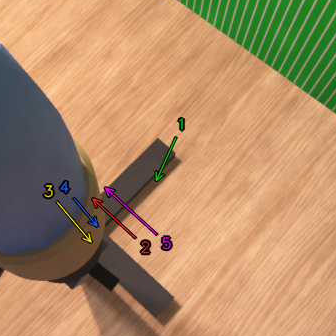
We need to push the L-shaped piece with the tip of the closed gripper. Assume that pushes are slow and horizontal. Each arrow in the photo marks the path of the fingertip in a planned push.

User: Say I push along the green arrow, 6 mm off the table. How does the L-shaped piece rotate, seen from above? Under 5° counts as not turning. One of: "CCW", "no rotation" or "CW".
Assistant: no rotation
